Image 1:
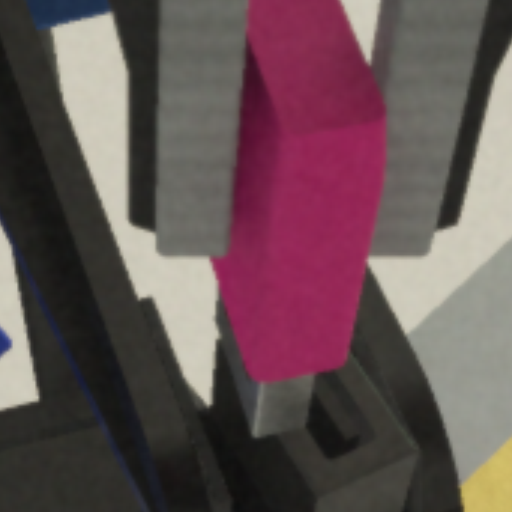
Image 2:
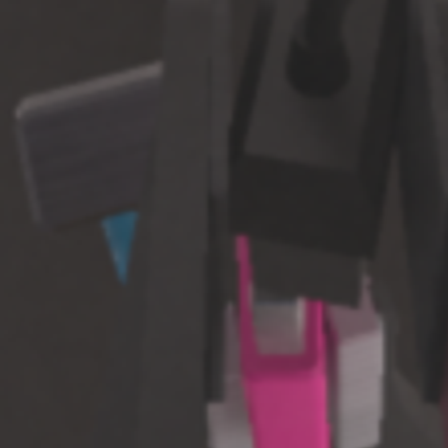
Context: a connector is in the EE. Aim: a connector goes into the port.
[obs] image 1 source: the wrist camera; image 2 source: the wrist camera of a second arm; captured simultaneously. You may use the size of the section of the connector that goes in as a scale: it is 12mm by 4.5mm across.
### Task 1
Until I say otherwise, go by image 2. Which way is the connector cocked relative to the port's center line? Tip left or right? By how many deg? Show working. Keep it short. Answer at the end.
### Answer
Tip at (273, 239)
30 mm back along its center line: (286, 361)
If it were straight, that would be at (283, 361)
The difference has a component of 2.9 px right
At about 9.51 px/mm, that's 2.9 / 9.51 = 0.3 mm
Its back end leans asin(0.3 / 30) = 1° that way, so its tip points left
Answer: 1 degree left

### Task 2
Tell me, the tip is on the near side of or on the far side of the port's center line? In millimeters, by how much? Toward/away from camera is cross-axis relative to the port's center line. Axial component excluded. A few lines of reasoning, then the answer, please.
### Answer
Tip at (273, 239), port at (323, 209)
Gap along the axis ≈ 2.7 mm
Pushed straight in, it lands at (272, 226)
Its miss has a component of 14.2 px to the near side
Scale that way ≈ 10.6 px/mm
Offset = 14.2 / 10.6 = 1.3 mm
Answer: 1.3 mm to the near side

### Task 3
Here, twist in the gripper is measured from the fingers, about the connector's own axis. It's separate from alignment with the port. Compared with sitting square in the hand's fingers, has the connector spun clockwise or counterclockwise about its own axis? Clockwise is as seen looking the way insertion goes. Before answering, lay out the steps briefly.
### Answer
Across its tip, its midline runs from (249, 240) to (297, 238)
Square in the fingers, that would run from (250, 246) to (296, 232)
So it's rolled about 14° counterclockwise
Answer: Counterclockwise

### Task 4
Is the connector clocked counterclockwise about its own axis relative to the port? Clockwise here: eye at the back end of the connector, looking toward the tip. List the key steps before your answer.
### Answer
Across its tip, its midline runs from (249, 240) to (297, 238)
Matched to the port, that would run from (249, 234) to (297, 243)
So it's rolled about 13° clockwise
Answer: No
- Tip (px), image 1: (259, 372)
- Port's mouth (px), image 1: (315, 392)
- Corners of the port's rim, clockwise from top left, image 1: (253, 347), (303, 325), (379, 438), (328, 461)
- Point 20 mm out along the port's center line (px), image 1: (339, 257)
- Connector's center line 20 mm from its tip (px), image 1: (278, 232)
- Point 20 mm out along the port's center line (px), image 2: (326, 297)
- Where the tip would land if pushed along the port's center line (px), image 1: (256, 389)

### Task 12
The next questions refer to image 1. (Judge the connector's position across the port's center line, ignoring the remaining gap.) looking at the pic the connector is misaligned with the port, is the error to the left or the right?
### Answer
to the left
